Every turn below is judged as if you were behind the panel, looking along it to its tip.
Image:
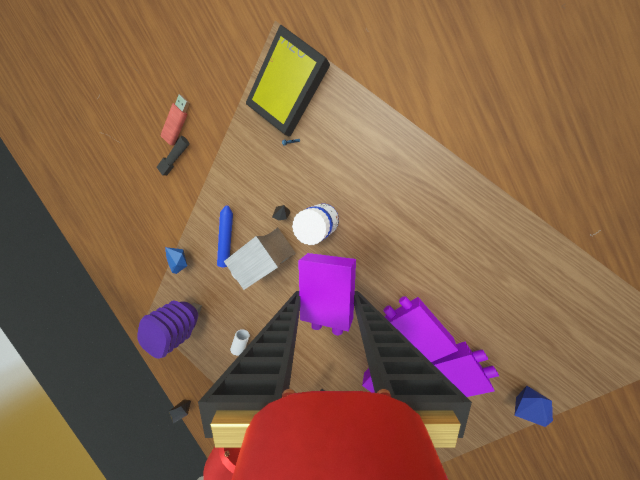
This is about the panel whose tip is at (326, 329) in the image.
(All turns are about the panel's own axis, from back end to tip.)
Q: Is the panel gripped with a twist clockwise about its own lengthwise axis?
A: yes
